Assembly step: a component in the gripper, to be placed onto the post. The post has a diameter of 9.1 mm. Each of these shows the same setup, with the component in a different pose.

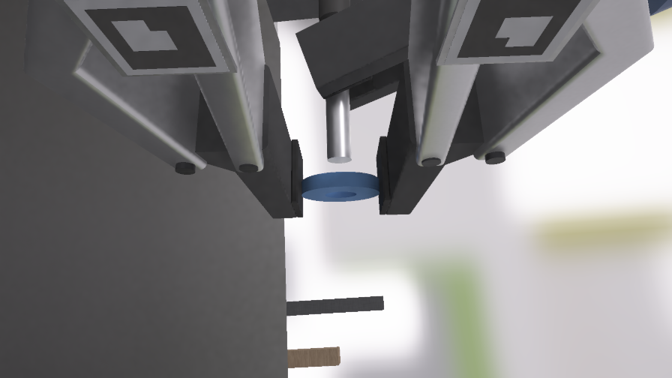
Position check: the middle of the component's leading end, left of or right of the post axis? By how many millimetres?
0.0 mm
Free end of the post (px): (339, 160)

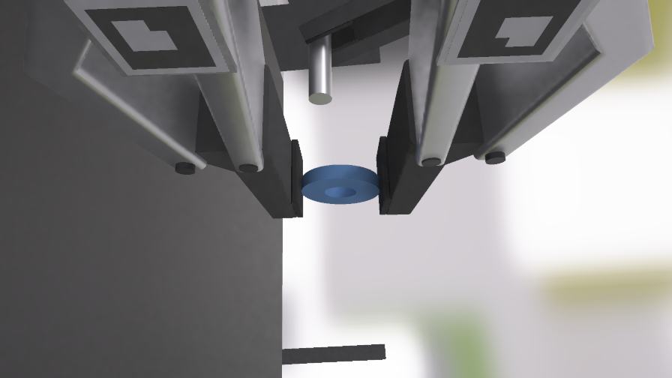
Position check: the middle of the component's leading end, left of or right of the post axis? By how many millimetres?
Right, 7.2 mm
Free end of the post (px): (320, 99)

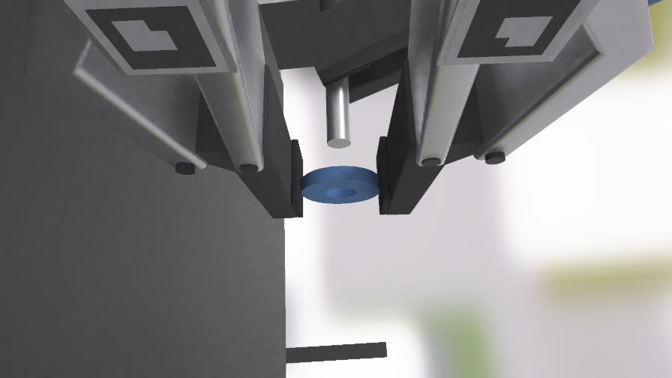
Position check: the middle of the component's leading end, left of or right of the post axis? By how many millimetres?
0.0 mm
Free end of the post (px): (339, 143)

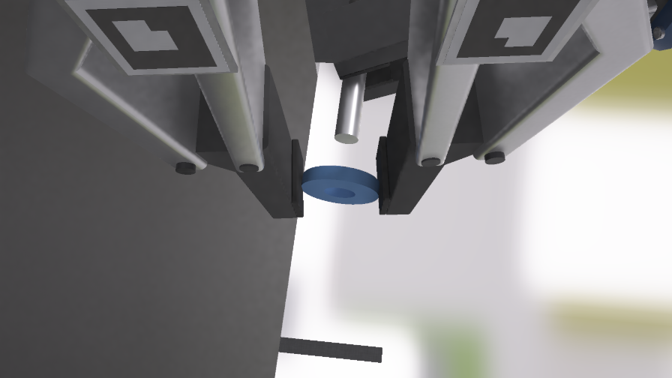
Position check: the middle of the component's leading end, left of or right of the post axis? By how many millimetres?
Right, 0.2 mm
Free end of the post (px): (346, 139)

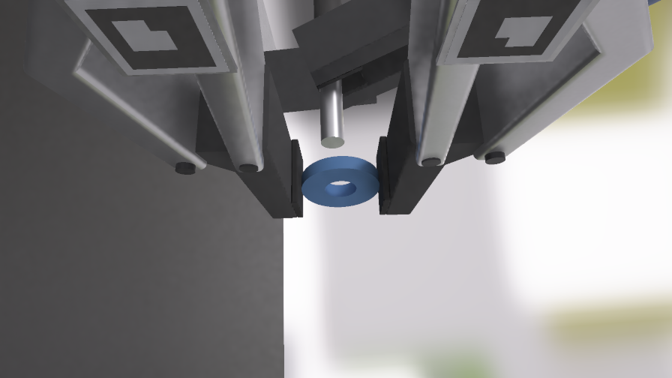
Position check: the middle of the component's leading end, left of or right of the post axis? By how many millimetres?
Right, 2.3 mm
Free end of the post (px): (332, 142)

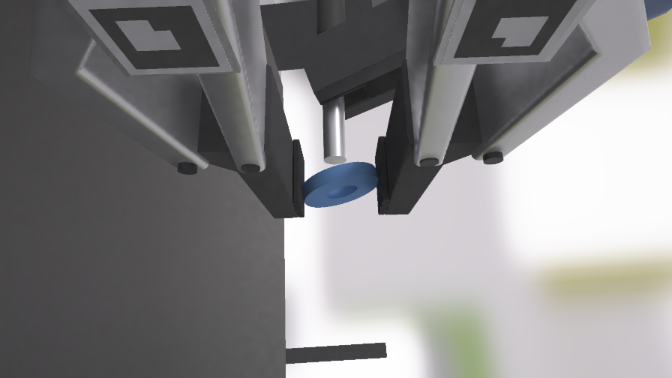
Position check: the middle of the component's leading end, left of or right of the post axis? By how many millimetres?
Right, 1.0 mm
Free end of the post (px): (335, 160)

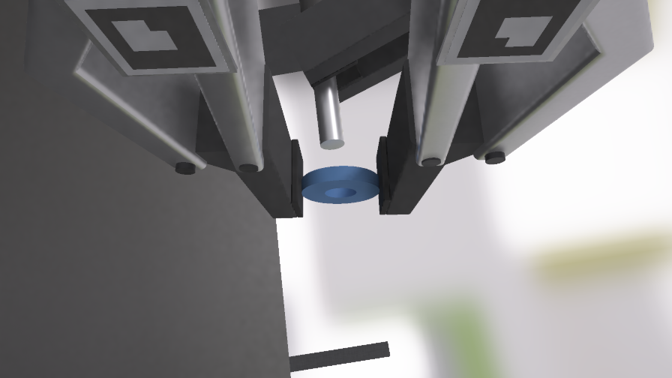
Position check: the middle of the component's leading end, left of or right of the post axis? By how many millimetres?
Right, 1.2 mm
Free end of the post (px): (332, 144)
